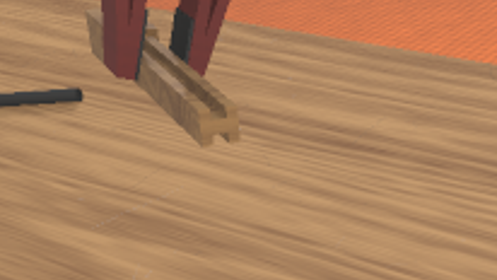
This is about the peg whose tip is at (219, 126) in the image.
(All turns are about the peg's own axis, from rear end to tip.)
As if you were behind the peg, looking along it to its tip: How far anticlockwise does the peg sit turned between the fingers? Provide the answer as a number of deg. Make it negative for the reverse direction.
-16
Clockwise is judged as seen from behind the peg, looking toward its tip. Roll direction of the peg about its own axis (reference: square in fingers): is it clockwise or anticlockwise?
Clockwise
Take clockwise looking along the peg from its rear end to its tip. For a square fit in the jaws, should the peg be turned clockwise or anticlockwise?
Anticlockwise
